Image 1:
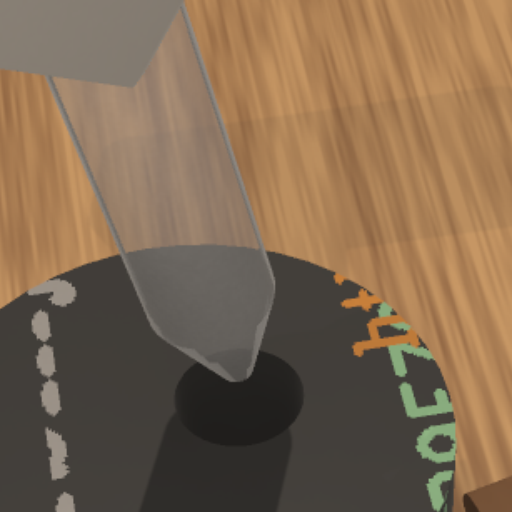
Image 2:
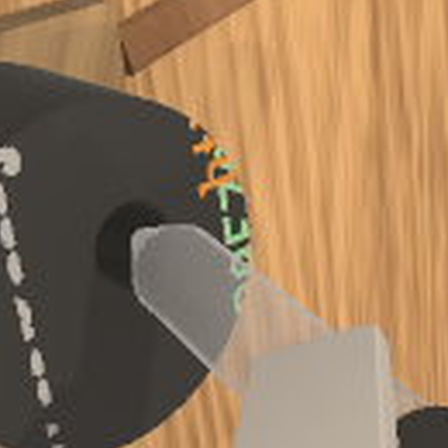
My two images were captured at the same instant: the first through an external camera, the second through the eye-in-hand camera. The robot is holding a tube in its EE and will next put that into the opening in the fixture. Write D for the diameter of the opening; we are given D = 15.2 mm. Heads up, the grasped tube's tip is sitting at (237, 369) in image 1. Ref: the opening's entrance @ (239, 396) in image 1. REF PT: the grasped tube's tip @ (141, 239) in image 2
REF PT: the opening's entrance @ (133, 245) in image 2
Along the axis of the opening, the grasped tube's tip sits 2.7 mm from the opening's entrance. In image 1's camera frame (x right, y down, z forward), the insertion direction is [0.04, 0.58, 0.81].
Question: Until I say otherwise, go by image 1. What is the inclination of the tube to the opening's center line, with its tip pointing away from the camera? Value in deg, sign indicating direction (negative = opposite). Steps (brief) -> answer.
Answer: If it were straight, the tube would be seen about 43° from end-on
It's seen about 40° from end-on
Its rear end leans 43 - 40 = 3° nearer to the camera, so its tip points further from the camera
So: +3
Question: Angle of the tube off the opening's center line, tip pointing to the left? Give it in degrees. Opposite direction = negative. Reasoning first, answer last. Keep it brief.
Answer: Tip at (237, 369)
30 mm back along its center line: (170, 191)
If it were straight, that would be at (219, 171)
The difference has a component of 50.4 px to the left
At about 9.72 px/mm, that's 50.4 / 9.72 = 5.2 mm
Its rear end leans asin(5.2 / 30) = 10° that way, so its tip points to the right
So: -10
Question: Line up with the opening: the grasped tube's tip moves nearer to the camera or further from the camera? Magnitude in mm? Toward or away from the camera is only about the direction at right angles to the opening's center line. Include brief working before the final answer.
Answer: Image 1: tip at (237, 369), opening at (239, 396)
Image 2: tip at (141, 239), opening at (133, 245)
Let g be the gap along the axis, d the offset away from image 1's camera, and s the offset to the right in image 1
s ≈ 0.1 mm
In image 1 it looks 3.1 mm out along the axis: 0.67 g + 0.74 d = 3.1
In image 2 it looks 0.8 mm out along the axis: 0.6 g - 0.48 d + 0.64 s = 0.8
Solving: g = 2.7 mm, d = 1.8 mm
So: Nearer, 1.8 mm
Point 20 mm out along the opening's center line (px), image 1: (227, 272)
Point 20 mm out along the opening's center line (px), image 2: (204, 279)
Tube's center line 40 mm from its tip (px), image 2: (261, 343)
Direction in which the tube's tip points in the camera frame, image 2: [-0.56, -0.42, 0.71]
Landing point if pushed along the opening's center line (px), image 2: (133, 234)
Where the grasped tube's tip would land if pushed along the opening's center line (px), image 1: (239, 385)
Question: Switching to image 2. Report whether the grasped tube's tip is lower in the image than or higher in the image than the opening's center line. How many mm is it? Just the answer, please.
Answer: Higher, 1.5 mm
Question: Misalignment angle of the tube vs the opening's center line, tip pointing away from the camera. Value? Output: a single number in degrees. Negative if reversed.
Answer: +6
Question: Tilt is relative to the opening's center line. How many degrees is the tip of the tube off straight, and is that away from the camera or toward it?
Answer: 6°, away from the camera
